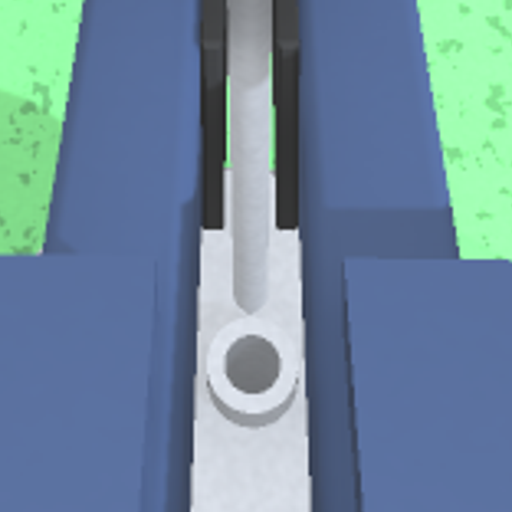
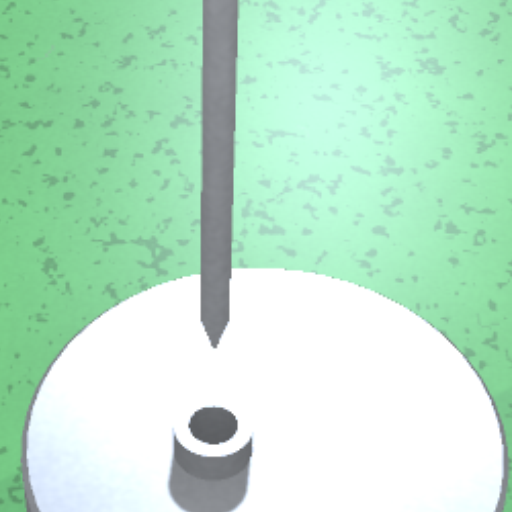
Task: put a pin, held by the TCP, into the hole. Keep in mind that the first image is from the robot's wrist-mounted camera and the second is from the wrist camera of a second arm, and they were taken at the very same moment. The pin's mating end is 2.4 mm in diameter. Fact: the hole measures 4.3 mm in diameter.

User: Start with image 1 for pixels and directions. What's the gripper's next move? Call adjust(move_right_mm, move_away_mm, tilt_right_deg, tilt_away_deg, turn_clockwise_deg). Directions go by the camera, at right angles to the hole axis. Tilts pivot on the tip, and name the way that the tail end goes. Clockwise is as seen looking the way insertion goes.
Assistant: adjust(0.1, -0.2, 0, 0, 0)
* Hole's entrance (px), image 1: (252, 364)
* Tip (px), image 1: (250, 312)
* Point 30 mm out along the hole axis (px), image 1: (252, 203)
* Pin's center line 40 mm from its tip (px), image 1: (249, 45)
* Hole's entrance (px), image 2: (213, 425)
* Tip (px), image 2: (214, 347)
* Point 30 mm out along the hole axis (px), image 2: (219, 170)
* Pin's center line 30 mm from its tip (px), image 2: (219, 61)
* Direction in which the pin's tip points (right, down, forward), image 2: [0.00, 0.65, 0.76]
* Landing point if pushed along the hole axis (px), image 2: (212, 426)
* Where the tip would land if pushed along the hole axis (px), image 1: (250, 362)
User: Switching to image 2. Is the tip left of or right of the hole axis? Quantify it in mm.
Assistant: Left, 0.1 mm
